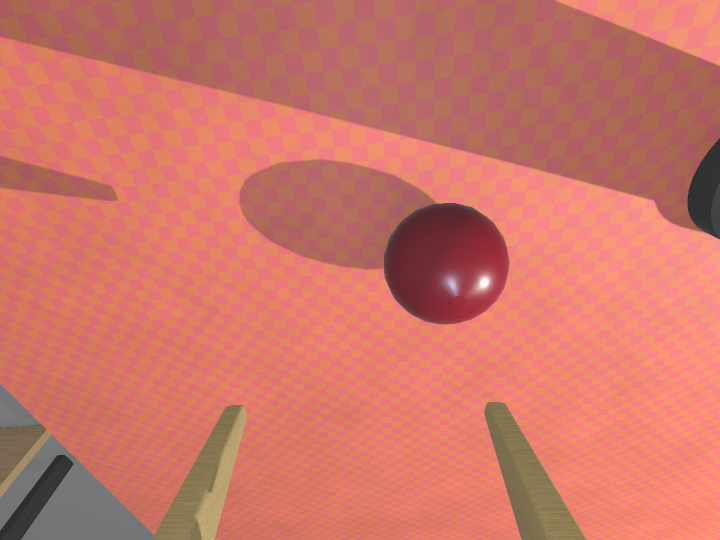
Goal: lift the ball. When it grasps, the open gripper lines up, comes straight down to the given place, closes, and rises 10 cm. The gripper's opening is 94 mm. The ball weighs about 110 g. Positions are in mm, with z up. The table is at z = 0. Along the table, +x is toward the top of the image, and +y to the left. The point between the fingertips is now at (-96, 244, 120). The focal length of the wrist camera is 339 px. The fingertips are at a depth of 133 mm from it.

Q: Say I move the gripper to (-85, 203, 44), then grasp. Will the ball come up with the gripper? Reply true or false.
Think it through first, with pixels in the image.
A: Open fingertips: (352, 279) and (519, 277)
Their height above the table: 44 mm
Way in: clear.
The fingers overlap it by 25 mm from their tips.
Width at the pads: 66 mm
Once gripped, the pads press on it about 10° from head-on.
Weight: about 110 g
Center of mass: (443, 263), 4 mm horizontally from the middle of where it's gripped
The pads can hold that.
Answer: true
